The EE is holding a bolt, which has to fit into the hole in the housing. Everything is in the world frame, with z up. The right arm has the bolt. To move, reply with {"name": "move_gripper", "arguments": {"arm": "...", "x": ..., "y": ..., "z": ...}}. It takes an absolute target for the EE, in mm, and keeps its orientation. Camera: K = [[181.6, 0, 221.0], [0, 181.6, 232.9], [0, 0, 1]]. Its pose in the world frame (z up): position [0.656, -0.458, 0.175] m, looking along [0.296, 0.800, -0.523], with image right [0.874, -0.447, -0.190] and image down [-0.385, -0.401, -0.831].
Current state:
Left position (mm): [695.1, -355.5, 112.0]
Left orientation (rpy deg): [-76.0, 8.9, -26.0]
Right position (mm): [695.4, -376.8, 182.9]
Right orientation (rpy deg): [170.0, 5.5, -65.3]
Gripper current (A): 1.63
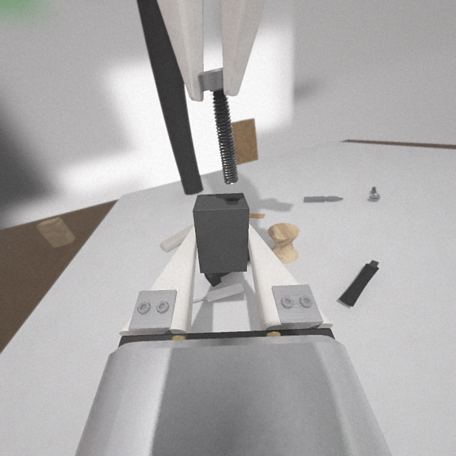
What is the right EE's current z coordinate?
182.9
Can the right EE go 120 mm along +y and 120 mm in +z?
{"name": "move_gripper", "arguments": {"arm": "right", "x": 695.4, "y": -256.8, "z": 302.9}}
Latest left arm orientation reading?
[-76.0, 8.9, -26.0]
